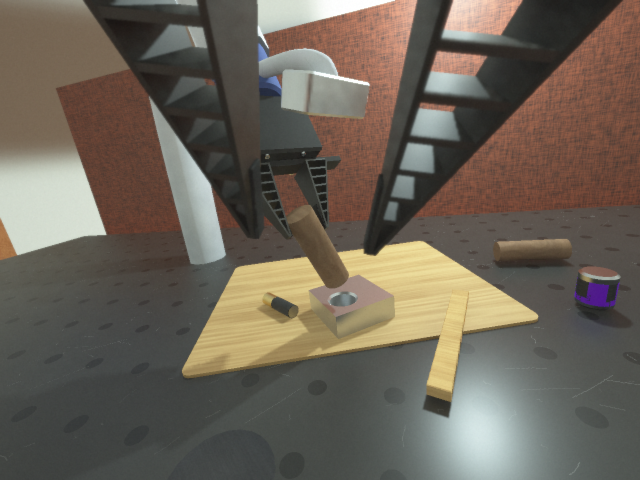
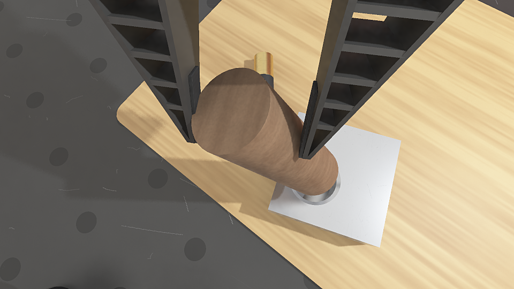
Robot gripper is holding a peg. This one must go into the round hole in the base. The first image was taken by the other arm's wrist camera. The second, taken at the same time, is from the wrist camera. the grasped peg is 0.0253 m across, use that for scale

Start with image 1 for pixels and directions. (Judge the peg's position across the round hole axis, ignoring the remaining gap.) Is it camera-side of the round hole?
Yes.
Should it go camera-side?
No.
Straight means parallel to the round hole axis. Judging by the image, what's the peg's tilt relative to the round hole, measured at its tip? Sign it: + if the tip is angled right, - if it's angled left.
19°
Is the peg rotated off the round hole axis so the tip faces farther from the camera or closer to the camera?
Farther
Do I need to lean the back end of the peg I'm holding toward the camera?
No.
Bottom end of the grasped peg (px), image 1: x=336, y=278
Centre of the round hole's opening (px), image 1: x=342, y=298
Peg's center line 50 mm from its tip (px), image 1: x=312, y=238
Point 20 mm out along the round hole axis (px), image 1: x=340, y=280
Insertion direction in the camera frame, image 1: [0.12, 0.95, 0.28]
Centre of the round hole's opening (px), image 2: x=314, y=179
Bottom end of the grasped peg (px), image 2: x=312, y=170
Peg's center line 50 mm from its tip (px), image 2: x=270, y=140
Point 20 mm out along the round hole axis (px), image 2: x=320, y=173
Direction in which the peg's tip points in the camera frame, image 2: [0.47, 0.29, 0.83]
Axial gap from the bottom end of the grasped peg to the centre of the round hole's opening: 23 mm
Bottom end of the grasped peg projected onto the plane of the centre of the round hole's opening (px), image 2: x=307, y=178
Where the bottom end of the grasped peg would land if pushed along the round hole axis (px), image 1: x=339, y=300
